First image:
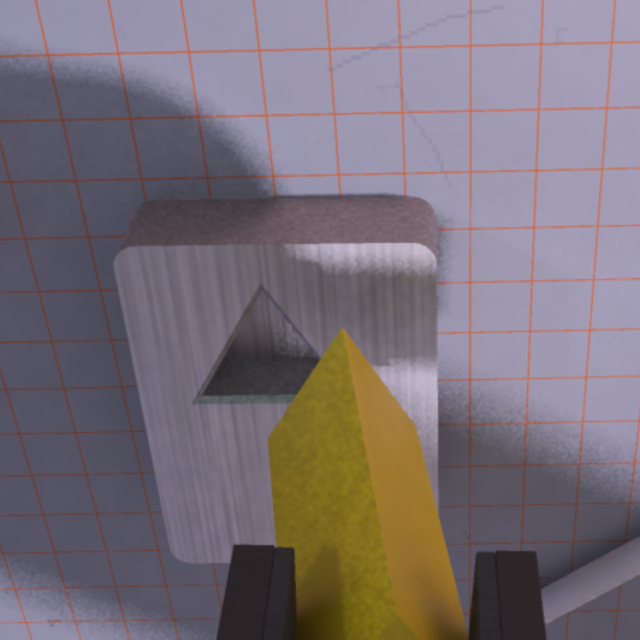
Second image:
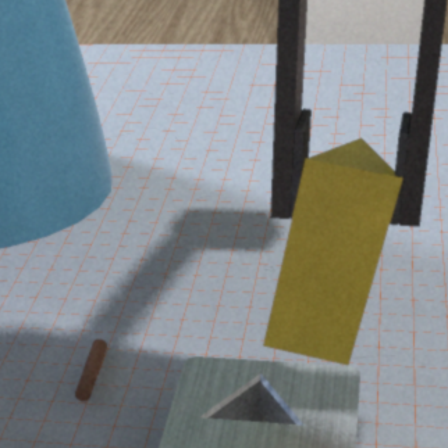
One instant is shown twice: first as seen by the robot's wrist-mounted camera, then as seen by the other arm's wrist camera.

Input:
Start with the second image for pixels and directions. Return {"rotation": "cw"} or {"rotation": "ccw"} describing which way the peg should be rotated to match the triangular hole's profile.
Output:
{"rotation": "ccw"}
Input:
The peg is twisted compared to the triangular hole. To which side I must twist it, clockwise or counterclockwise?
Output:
Counterclockwise
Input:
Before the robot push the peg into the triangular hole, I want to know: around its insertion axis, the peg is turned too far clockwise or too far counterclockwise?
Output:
Too far clockwise
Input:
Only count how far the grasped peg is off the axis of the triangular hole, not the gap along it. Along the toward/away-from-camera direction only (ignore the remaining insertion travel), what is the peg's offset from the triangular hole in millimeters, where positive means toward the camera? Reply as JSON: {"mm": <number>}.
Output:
{"mm": -5}
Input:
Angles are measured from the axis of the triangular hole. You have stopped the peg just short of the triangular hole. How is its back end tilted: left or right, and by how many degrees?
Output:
Right, 9°
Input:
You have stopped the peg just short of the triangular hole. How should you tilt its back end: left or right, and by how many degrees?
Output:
Left, 9°
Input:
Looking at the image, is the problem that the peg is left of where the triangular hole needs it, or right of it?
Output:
It's right of it.
